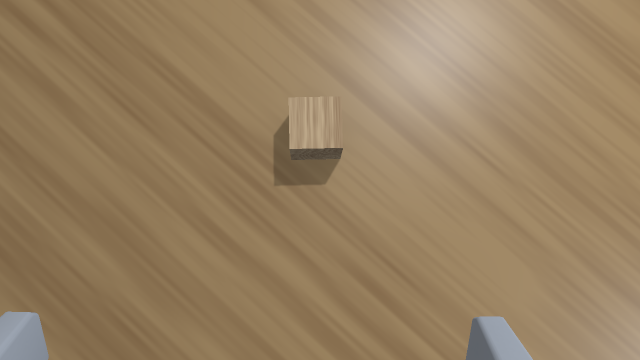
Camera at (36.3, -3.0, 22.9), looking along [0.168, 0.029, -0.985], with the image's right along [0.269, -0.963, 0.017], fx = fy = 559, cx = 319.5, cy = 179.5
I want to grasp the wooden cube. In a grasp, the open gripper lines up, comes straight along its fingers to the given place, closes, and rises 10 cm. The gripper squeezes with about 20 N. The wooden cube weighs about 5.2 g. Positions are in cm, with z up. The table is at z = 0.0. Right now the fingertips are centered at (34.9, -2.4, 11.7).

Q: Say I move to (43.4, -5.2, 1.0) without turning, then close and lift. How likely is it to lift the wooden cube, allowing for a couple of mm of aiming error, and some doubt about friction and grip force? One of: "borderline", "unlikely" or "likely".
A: unlikely

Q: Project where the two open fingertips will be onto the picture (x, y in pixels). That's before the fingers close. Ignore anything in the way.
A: (309, 117) and (510, 120)
